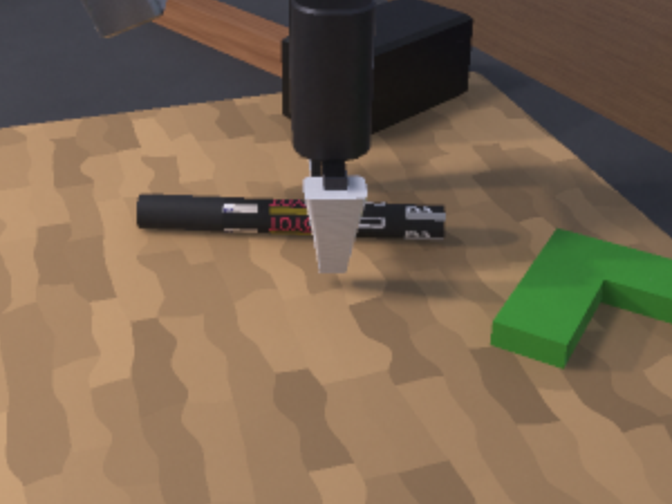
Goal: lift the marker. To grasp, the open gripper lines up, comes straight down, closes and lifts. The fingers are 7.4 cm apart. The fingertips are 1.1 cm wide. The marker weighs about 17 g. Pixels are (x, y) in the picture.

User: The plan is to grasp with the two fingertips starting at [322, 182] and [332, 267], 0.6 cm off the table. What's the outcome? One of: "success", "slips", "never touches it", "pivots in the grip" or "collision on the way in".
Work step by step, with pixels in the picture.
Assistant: Way in: clear.
The fingers overlap it by 1.0 cm from their tips.
Width at the pads: 1.6 cm
Once gripped, the pads press on it about 5° from head-on.
Weight: about 17 g
Center of mass: [289, 216], 1.7 cm horizontally from the middle of where it's gripped
The pads can hold that.
Answer: success
